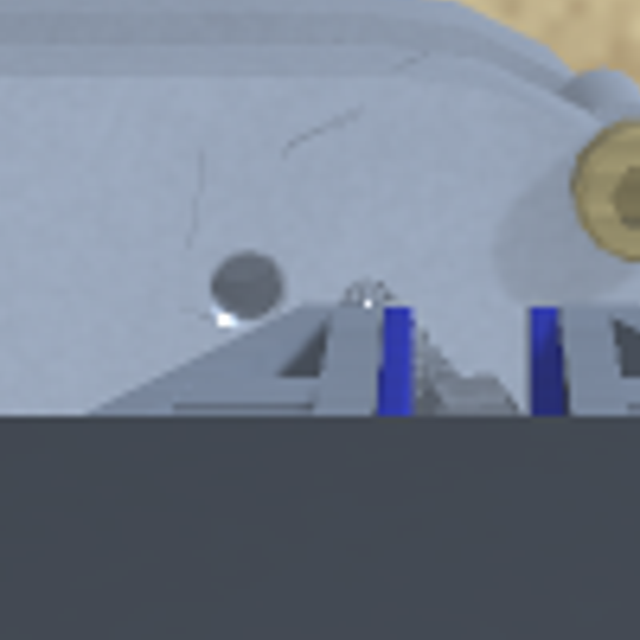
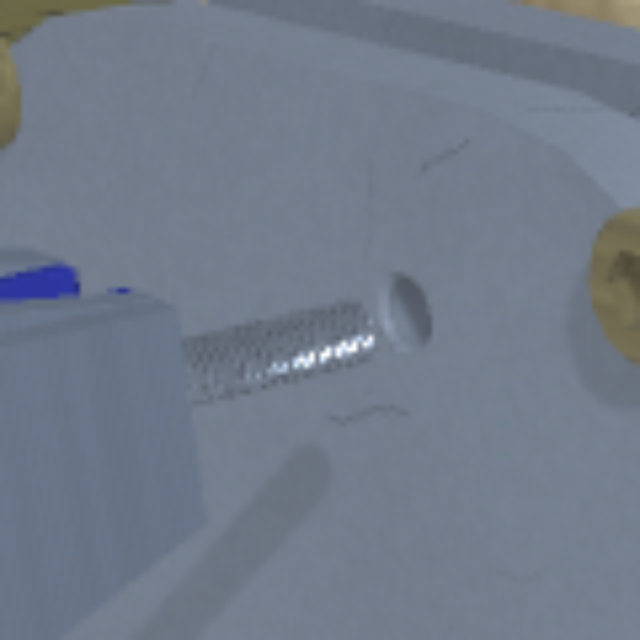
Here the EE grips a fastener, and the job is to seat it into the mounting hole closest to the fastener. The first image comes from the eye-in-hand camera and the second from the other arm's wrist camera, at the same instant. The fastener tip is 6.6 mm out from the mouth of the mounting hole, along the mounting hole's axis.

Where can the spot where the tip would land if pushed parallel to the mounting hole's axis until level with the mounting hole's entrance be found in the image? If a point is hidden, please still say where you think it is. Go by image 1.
(351, 258)

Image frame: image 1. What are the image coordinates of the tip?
(364, 308)

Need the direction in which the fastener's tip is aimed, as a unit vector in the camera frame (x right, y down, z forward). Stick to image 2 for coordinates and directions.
[0.63, -0.26, 0.73]

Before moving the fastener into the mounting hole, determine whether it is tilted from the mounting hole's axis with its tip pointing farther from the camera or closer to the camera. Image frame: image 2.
farther

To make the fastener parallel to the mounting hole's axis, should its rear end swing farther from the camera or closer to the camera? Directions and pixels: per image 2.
farther

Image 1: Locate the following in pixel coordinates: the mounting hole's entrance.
(246, 290)

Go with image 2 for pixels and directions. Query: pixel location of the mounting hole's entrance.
(404, 314)

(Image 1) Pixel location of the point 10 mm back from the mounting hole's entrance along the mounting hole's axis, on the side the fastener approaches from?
(258, 371)

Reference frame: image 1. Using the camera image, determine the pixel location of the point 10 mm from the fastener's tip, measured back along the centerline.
(422, 381)

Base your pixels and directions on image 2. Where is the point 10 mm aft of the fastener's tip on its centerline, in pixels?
(191, 372)

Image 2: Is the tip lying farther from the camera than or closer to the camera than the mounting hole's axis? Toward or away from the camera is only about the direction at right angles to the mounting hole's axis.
closer

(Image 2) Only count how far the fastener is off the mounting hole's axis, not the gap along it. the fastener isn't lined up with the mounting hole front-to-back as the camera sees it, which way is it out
forward, toward the camera

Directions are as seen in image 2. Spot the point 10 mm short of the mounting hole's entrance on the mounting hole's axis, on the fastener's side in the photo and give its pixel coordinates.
(230, 357)

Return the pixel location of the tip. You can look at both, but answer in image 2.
(355, 331)

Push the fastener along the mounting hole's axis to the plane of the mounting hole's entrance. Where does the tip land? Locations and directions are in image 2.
(470, 303)
